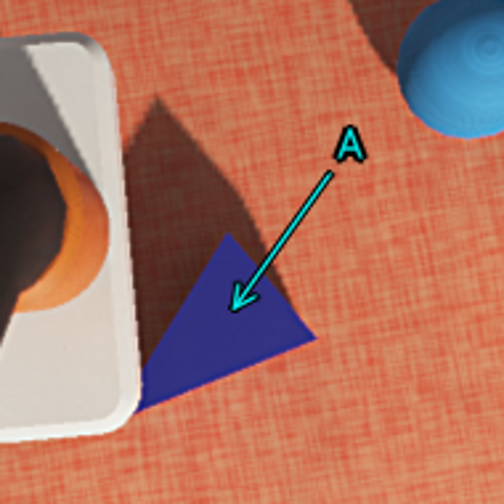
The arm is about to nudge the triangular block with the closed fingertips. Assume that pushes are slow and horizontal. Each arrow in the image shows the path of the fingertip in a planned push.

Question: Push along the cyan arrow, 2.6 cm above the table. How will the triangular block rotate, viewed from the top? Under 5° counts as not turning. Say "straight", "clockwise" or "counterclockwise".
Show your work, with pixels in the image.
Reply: The push goes from [329, 174] to [234, 307].
In the image, it goes mostly down.
The center of mass is at [218, 329].
The push's line passes through the center of mass.
Pushing down, through the center of mass, slides it with almost no turn.
Answer: straight
